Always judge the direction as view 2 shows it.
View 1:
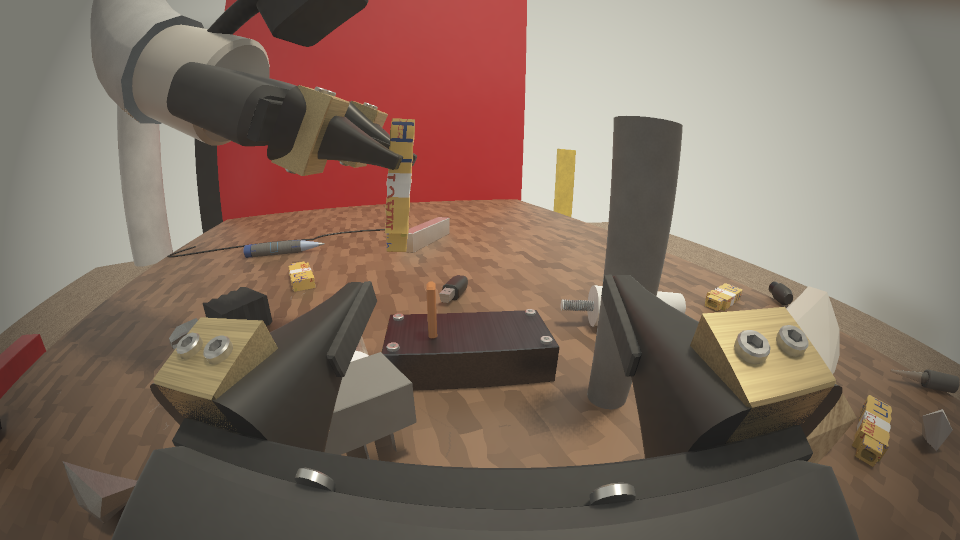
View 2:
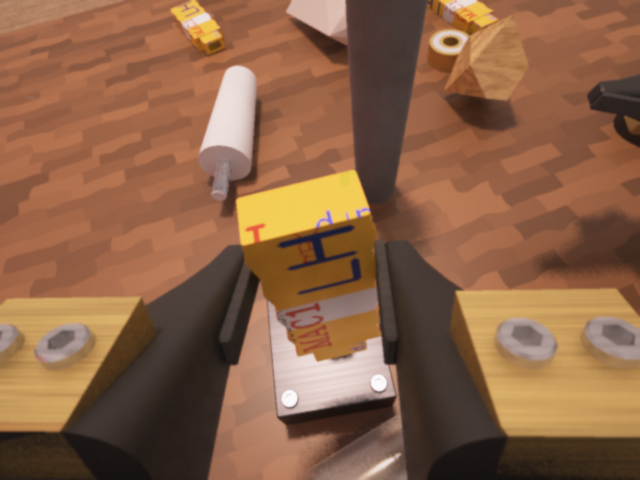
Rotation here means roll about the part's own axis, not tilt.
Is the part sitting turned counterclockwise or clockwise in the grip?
Counterclockwise
